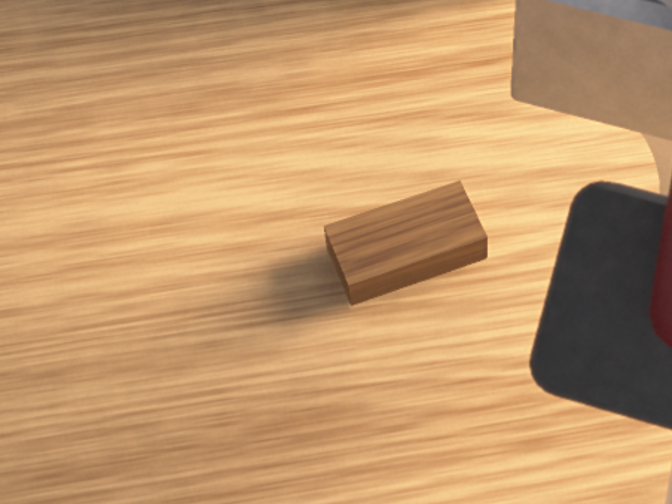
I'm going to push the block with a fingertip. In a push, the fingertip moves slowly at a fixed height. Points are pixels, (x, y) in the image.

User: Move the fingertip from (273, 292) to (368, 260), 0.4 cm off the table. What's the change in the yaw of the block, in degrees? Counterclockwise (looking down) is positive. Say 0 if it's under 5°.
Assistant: 0
